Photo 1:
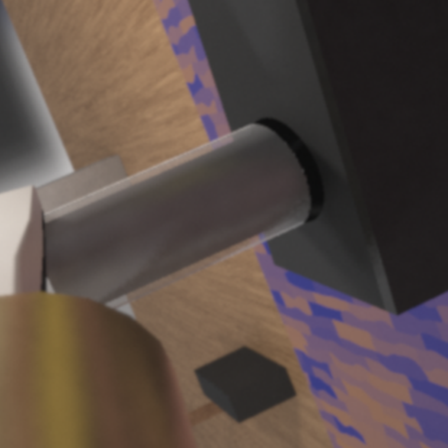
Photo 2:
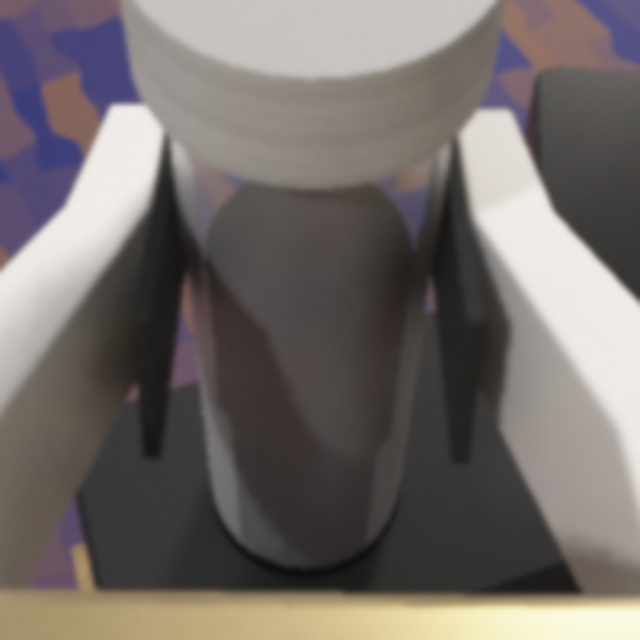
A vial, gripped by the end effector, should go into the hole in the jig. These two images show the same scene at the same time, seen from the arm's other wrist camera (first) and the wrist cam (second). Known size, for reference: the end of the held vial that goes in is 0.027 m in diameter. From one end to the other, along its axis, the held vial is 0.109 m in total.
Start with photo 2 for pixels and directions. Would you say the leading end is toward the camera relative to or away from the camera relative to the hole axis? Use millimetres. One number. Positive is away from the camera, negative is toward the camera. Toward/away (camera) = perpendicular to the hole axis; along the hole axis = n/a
0.0
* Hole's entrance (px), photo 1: [283, 170]
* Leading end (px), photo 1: [274, 174]
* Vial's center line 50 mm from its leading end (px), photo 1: [89, 256]
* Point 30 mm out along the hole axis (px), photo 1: [174, 219]
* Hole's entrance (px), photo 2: [305, 481]
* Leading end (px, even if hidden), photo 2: [305, 474]
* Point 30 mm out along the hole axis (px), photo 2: [307, 387]
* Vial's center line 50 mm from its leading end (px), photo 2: [308, 298]
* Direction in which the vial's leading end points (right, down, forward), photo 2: [-0.01, 0.66, 0.75]
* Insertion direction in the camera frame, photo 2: [-0.01, 0.66, 0.75]
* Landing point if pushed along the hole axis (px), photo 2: [305, 481]
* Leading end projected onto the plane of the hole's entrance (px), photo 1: [283, 170]
